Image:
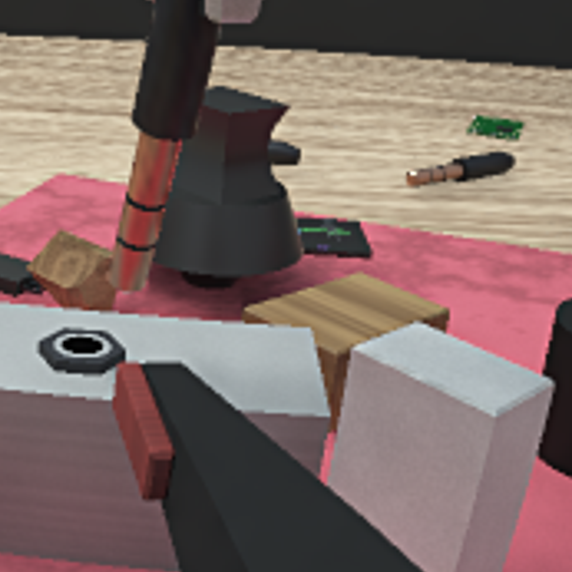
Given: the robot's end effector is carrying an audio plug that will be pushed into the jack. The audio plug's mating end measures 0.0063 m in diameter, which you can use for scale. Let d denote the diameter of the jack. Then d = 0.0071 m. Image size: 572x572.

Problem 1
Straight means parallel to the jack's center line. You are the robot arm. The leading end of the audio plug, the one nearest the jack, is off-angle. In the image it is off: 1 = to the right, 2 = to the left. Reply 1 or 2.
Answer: 2

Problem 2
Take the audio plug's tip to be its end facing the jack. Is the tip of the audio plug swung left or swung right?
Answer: It's swung left.

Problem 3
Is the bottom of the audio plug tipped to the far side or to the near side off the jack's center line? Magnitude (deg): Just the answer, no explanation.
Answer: 16° to the far side

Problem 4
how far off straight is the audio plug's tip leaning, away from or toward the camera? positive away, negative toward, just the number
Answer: +16°

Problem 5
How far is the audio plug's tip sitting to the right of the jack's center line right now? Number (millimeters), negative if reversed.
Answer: +6
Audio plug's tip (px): (125, 283)
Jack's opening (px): (82, 345)
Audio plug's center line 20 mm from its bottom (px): (150, 180)
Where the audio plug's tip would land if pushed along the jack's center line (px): (120, 350)
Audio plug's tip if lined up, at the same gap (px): (86, 278)
